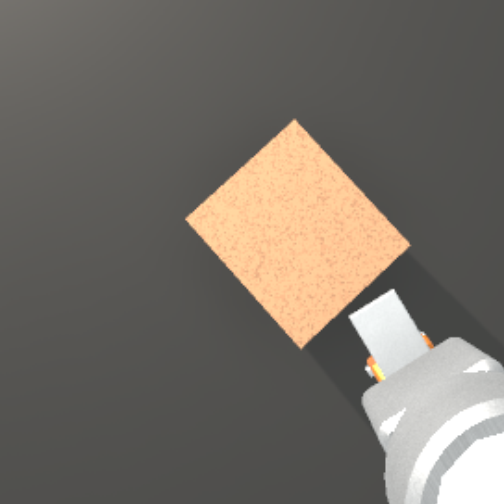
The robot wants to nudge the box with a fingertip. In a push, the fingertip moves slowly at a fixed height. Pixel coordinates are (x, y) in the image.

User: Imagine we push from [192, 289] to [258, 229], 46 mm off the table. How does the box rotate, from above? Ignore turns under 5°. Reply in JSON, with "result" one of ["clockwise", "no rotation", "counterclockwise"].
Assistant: {"result": "clockwise"}
